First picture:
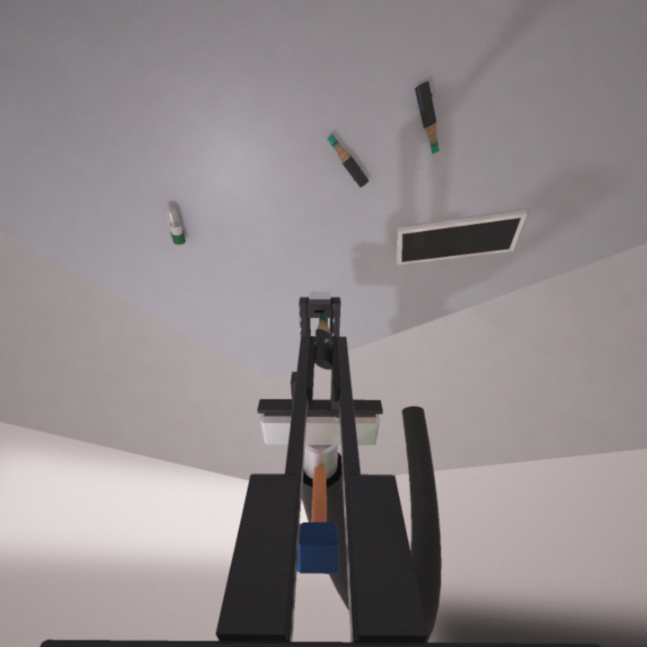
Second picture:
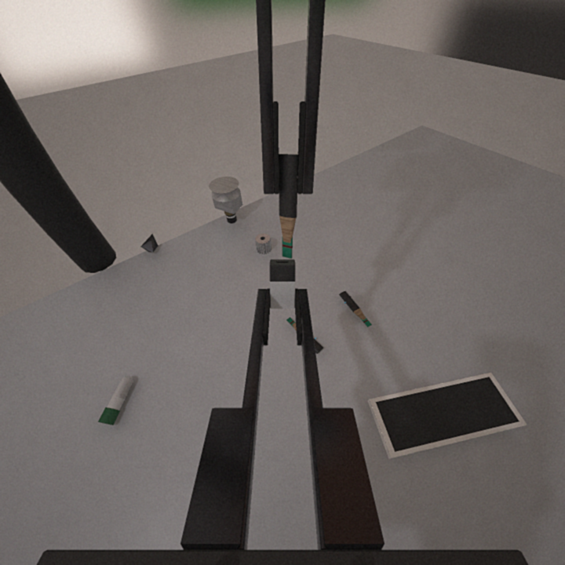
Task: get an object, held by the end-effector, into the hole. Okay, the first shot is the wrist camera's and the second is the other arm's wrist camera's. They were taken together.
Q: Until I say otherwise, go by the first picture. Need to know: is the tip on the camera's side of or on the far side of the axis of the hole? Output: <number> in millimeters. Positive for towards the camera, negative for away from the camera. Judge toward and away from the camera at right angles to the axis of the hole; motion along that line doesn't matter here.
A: -1.6
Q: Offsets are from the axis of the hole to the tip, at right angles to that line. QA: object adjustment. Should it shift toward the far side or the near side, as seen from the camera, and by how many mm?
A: Near side, 1.6 mm
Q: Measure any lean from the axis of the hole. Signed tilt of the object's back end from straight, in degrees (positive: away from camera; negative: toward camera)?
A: +6°
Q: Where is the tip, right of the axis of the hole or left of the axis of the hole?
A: right
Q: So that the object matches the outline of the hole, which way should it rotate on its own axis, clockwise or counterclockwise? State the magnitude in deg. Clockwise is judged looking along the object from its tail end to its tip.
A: counterclockwise, 31 deg
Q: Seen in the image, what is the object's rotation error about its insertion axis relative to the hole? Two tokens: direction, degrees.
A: clockwise 31
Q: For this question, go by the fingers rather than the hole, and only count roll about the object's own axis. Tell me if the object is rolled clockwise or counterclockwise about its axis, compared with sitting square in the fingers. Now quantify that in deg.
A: clockwise, 31 deg
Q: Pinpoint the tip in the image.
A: (323, 315)
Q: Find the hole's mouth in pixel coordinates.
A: (319, 311)
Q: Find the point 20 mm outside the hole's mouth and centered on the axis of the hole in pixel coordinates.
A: (319, 322)
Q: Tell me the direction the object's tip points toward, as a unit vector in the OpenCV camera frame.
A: [0.00, -0.48, 0.88]
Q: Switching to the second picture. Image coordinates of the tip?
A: (287, 257)
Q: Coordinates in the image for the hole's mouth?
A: (282, 261)
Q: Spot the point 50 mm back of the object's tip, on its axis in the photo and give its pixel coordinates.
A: (288, 169)
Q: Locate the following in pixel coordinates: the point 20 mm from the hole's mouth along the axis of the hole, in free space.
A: (282, 230)
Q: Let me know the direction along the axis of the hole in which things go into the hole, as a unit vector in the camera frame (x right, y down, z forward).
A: [0.00, 0.91, 0.40]
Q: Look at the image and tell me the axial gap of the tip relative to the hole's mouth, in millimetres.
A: 3.6 mm
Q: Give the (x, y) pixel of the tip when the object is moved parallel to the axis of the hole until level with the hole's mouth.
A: (287, 262)
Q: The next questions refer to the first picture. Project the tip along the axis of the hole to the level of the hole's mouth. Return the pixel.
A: (323, 313)
